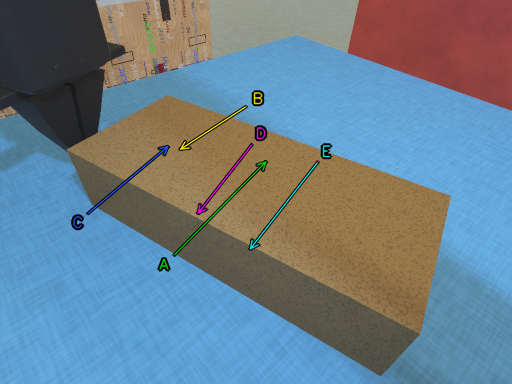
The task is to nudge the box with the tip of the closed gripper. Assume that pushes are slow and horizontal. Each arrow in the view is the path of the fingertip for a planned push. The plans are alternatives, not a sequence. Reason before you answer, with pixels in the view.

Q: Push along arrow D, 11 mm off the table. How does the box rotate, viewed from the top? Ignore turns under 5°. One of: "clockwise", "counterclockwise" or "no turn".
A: Center of mass: [247, 201]
Path: [251, 144] to [198, 213]
Looking along the push, its line passes 29 mm right of the center of mass.
Pushing on the right turns it counterclockwise.
Answer: counterclockwise

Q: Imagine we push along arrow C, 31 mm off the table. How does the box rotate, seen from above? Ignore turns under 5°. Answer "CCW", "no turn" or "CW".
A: Center of mass: [247, 201]
Path: [87, 213] to [167, 146]
Looking along the push, its line passes 72 mm left of the center of mass.
Pushing on the left turns it clockwise.
Answer: CW

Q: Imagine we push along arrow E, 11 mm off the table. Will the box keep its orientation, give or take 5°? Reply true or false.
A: Center of mass: [247, 201]
Path: [317, 162] to [250, 248]
Looking along the push, its line passes 16 mm left of the center of mass.
Pushing on the left turns it clockwise.
Answer: false
